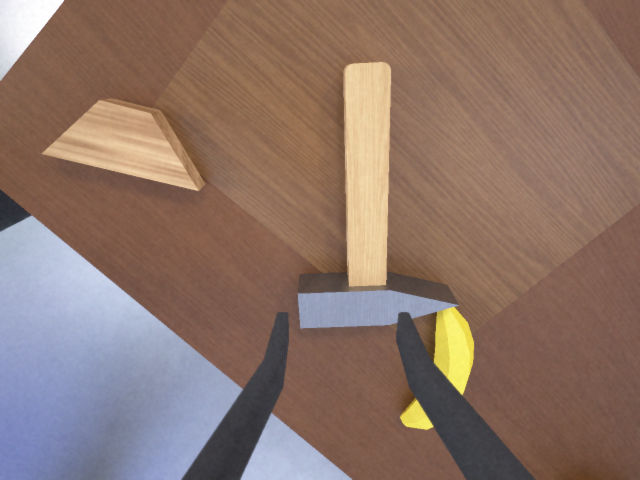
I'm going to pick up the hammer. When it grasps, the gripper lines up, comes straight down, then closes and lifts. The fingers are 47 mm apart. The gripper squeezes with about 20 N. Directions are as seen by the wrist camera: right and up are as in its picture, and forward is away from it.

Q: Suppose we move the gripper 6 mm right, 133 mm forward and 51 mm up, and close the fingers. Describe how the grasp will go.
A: A finger hits the hammer on the way in.
